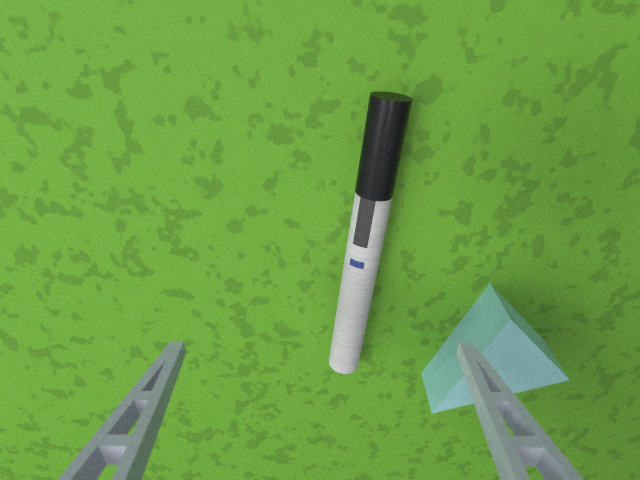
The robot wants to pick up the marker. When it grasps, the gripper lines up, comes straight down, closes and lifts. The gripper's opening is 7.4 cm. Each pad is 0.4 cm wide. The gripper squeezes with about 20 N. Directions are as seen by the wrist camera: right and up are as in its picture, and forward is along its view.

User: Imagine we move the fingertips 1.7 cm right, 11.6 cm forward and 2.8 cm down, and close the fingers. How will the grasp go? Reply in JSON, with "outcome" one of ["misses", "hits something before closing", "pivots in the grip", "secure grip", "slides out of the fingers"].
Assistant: {"outcome": "secure grip"}
